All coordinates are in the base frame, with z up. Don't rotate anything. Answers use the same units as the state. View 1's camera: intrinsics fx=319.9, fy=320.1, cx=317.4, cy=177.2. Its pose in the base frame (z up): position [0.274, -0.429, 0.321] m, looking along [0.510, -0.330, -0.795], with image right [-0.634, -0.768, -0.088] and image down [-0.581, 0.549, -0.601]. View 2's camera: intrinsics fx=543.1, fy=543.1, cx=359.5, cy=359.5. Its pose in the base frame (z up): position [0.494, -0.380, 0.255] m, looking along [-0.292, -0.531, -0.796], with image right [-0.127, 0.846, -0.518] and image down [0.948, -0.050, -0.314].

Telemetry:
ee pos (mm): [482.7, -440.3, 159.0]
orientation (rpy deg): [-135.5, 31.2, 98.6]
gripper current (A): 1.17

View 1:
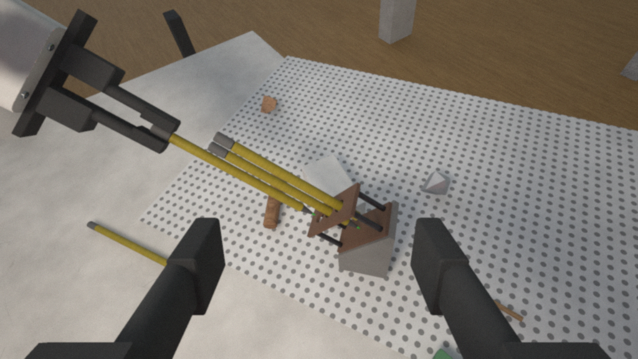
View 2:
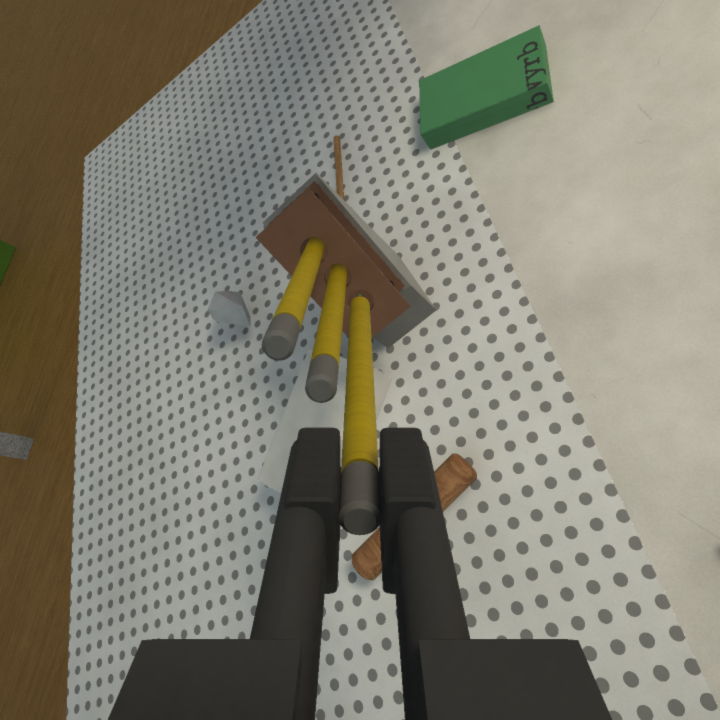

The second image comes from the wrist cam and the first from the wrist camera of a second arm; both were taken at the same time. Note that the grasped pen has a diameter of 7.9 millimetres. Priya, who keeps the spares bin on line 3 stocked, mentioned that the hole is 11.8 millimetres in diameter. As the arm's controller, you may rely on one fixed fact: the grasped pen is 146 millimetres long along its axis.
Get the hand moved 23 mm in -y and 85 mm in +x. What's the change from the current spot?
[85.0, -23.0, 0.0]
